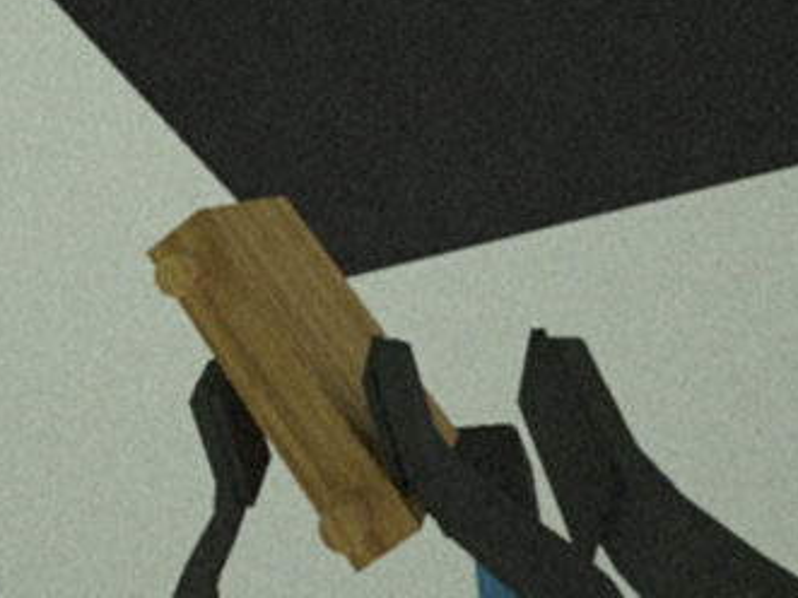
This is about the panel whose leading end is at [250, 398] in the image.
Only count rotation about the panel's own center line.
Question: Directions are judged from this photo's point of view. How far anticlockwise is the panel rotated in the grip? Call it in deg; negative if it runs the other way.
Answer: 27
